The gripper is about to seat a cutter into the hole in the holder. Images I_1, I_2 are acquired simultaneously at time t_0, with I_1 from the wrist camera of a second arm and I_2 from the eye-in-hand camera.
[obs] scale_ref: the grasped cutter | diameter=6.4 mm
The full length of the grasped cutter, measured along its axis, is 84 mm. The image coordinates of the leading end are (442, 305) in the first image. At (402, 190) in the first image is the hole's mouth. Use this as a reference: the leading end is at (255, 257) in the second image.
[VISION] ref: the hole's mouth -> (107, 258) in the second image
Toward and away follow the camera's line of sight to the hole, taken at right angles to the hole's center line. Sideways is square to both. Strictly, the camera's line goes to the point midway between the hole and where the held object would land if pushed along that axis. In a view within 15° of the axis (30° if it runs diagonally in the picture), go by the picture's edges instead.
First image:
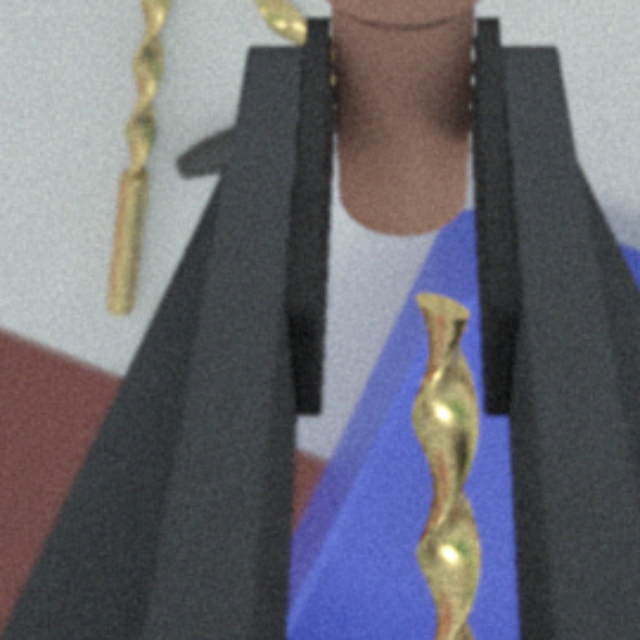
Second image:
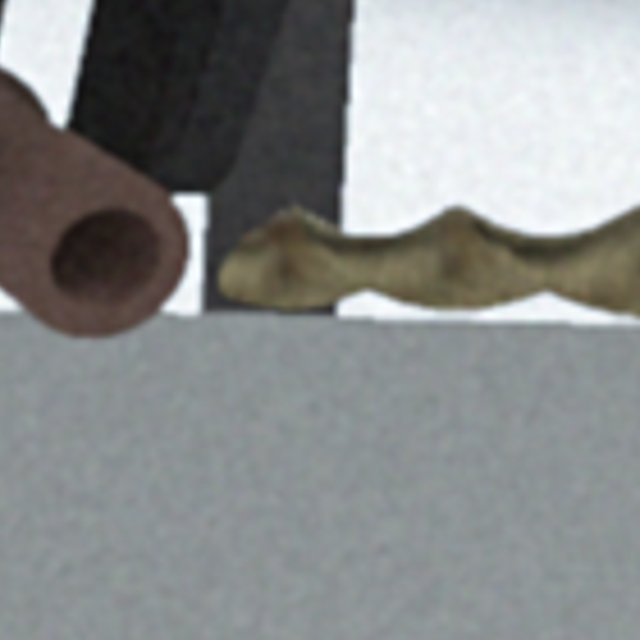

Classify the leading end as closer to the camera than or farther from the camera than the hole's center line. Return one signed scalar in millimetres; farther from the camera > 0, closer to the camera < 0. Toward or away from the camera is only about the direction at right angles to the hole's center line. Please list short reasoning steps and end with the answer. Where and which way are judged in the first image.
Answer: The first image: leading end at (442, 305), hole at (402, 190)
The second image: leading end at (255, 257), hole at (107, 258)
Let g be the gap along the axis, d the offset away from the first image's camera, and s the offset to the right in the first image
s ≈ 3.7 mm
In the first image it looks 10.5 mm out along the axis: 0.72 g - 0.7 d + 0.01 s = 10.5
In the second image it looks 6.5 mm out along the axis: 0.53 g + 0.48 d + 0.7 s = 6.5
Solving: g = 10.8 mm, d = -3.8 mm
=> -3.8
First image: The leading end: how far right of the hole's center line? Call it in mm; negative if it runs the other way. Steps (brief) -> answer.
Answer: Leading end at (442, 305), hole at (402, 190)
Gap along the axis ≈ 10.9 mm
Pushed straight in, it lands at (444, 221)
Its miss has a component of 42.4 px right
Scale that way ≈ 11.48 px/mm
Offset = 42.4 / 11.48 = 3.7 mm
=> +3.7
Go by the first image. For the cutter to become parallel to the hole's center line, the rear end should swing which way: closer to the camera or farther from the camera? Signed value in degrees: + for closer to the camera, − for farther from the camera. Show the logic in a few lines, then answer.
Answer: Leading end at (442, 305)
30 mm back along its center line: (448, 569)
If it were straight, that would be at (437, 495)
The difference has a component of 83.4 px closer to the camera
At about 8.6 px/mm, that's 83.4 / 8.6 = 9.7 mm
Its rear end leans asin(9.7 / 30) = 19° that way, so its leading end points farther from the camera
=> -19
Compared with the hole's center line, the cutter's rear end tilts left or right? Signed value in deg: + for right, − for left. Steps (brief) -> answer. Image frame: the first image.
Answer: Leading end at (442, 305)
30 mm back along its center line: (448, 569)
If it were straight, that would be at (437, 495)
The difference has a component of 11.1 px right
At about 9.78 px/mm, that's 11.1 / 9.78 = 1.1 mm
Its rear end leans asin(1.1 / 30) = 2° that way, so its leading end points left
=> +2
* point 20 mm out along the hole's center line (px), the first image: (402, 337)
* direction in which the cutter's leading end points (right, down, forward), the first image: [-0.03, -0.92, -0.38]
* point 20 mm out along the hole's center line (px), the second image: (264, 367)
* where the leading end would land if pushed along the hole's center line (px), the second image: (171, 204)
